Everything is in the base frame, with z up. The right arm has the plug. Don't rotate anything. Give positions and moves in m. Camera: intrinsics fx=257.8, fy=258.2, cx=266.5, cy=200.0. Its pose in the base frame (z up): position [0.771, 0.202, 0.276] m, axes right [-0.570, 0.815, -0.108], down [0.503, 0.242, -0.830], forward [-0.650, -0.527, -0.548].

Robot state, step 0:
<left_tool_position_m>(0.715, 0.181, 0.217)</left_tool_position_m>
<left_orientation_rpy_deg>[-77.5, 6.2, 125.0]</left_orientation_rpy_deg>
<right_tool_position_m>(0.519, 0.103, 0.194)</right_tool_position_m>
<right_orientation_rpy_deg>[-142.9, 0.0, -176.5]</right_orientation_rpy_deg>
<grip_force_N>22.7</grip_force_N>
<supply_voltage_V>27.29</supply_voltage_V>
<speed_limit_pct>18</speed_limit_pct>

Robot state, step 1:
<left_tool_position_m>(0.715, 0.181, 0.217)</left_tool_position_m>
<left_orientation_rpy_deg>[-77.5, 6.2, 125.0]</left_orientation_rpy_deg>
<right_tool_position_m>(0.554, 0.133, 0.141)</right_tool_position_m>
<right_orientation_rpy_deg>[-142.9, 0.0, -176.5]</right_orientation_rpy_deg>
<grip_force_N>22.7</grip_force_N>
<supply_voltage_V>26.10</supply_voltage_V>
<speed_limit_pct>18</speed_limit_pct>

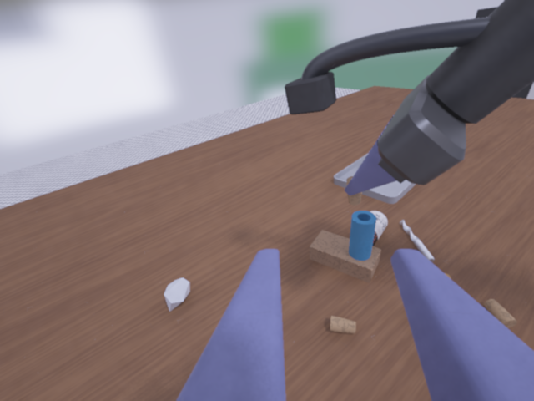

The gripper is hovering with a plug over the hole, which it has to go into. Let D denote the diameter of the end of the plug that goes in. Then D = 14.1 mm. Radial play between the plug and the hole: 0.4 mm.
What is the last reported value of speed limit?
18%
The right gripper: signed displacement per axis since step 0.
(0.035, 0.030, -0.053)
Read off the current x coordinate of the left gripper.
0.715
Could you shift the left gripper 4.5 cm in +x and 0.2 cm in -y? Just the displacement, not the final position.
(0.045, -0.002, 0.000)
